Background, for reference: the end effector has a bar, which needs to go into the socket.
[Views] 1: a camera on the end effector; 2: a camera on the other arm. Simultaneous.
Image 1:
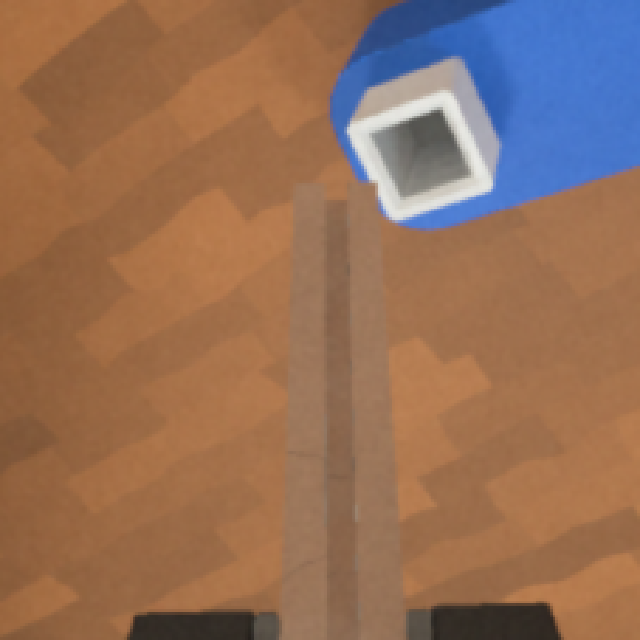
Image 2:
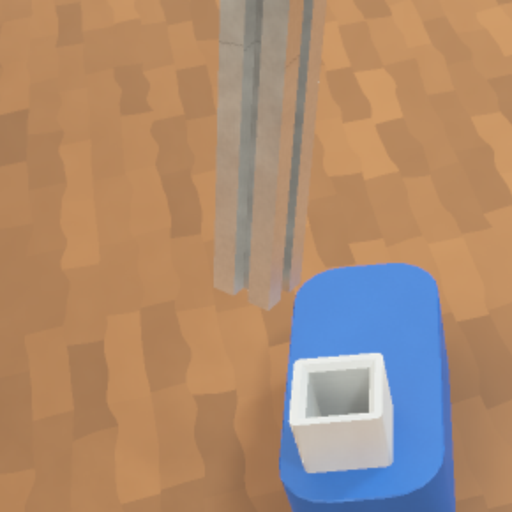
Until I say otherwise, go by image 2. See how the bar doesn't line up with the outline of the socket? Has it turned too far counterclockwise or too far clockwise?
clockwise

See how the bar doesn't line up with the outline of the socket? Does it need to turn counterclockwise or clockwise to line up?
counterclockwise

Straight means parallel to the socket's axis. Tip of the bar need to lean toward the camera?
No

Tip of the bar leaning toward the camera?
Yes

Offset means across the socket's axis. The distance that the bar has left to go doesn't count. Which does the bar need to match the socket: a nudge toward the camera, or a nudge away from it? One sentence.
It needs a nudge away from the camera.

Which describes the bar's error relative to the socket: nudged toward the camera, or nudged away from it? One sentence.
It's nudged toward the camera.

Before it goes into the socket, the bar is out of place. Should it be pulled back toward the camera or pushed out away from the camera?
Pushed out

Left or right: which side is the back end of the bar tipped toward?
Right

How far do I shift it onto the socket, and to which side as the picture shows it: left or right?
8 mm to the right
